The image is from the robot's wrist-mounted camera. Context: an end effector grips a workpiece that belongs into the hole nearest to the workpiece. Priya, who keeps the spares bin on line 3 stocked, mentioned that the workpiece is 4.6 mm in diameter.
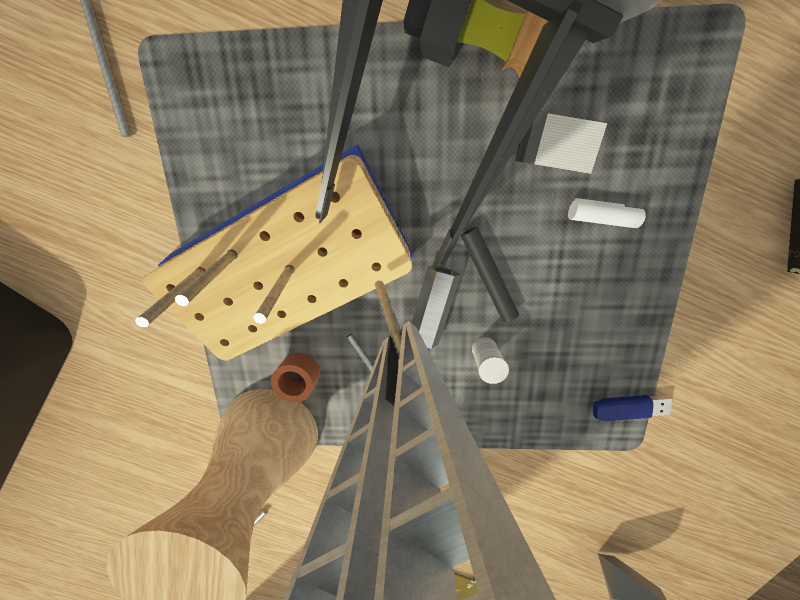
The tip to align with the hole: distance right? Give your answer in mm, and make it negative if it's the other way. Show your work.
Tip at (379, 284), hole at (376, 266)
Gap along the axis ≈ 9.9 mm
Pushed straight in, it lands at (379, 276)
Its miss has a component of 3.2 px right
Scale that way ≈ 1.89 px/mm
Offset = 3.2 / 1.89 = 1.7 mm
So: -1.7
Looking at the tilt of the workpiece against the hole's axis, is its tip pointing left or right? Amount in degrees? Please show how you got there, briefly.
Tip at (379, 284)
30 mm back along its center line: (390, 317)
If it were straight, that would be at (378, 315)
The difference has a component of 12.3 px right
At about 2.32 px/mm, that's 12.3 / 2.32 = 5.3 mm
Its rear end leans asin(5.3 / 30) = 10° that way, so its tip points left
So: left, 10°
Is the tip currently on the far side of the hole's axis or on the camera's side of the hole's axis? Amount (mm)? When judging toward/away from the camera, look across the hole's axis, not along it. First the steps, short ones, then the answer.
Tip at (379, 284), hole at (376, 266)
Gap along the axis ≈ 9.9 mm
Pushed straight in, it lands at (379, 276)
Its miss has a component of 9.2 px away from the camera
Scale that way ≈ 1.72 px/mm
Offset = 9.2 / 1.72 = 5.3 mm
So: far side, 5.3 mm
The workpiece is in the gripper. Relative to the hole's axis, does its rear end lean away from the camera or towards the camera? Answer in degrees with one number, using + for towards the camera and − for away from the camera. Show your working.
Tip at (379, 284)
30 mm back along its center line: (390, 317)
If it were straight, that would be at (378, 315)
The difference has a component of 2.4 px away from the camera
At about 1.97 px/mm, that's 2.4 / 1.97 = 1.2 mm
Its rear end leans asin(1.2 / 30) = 2° that way, so its tip points towards the camera
So: -2
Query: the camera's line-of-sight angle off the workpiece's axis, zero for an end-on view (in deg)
30°
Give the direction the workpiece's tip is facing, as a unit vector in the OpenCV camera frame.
[-0.22, -0.52, 0.83]
